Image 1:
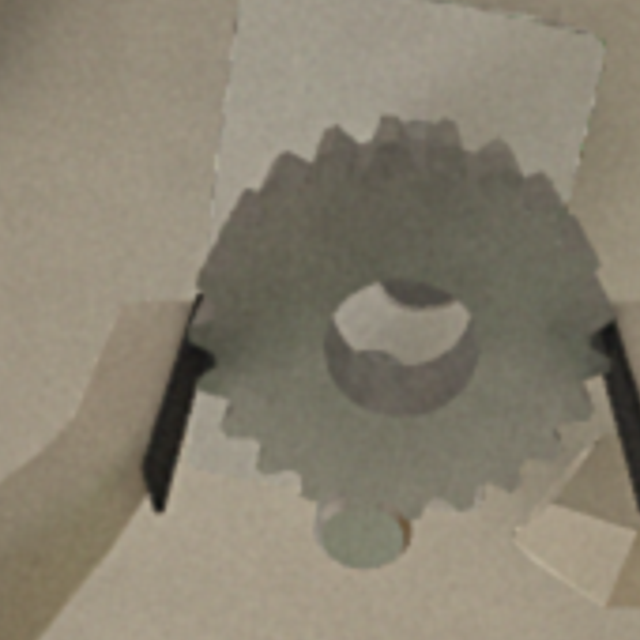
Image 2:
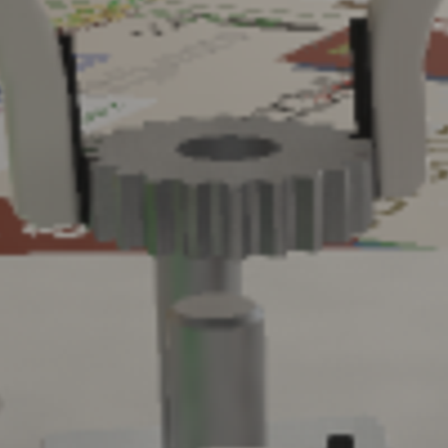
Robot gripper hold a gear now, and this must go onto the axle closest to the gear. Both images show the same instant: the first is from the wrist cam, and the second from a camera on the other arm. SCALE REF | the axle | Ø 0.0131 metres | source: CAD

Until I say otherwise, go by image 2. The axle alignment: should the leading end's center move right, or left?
left
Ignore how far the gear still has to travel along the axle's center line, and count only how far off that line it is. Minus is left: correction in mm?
-2 mm
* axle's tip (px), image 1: (423, 263)
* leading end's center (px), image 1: (401, 305)
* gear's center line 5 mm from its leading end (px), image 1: (401, 328)
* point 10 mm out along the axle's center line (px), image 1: (425, 301)
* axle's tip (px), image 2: (215, 305)
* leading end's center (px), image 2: (230, 219)
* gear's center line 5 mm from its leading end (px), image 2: (229, 182)
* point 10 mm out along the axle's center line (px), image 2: (212, 233)
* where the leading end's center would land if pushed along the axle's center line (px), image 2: (233, 305)
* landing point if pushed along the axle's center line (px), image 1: (401, 259)
